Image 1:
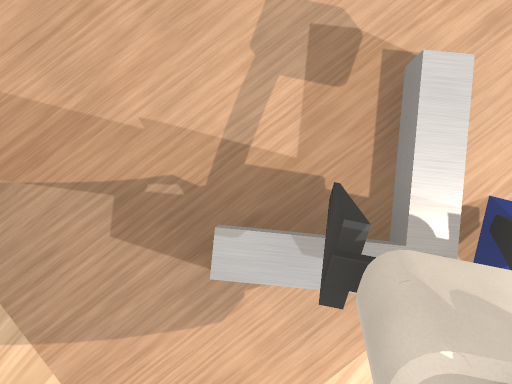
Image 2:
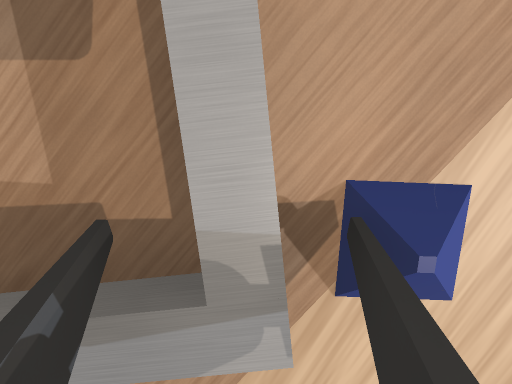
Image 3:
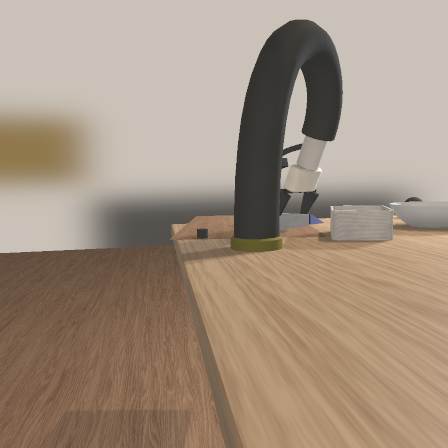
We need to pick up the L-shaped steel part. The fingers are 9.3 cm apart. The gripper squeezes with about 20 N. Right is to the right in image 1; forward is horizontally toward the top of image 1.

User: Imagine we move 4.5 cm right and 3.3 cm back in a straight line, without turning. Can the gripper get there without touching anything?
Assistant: No
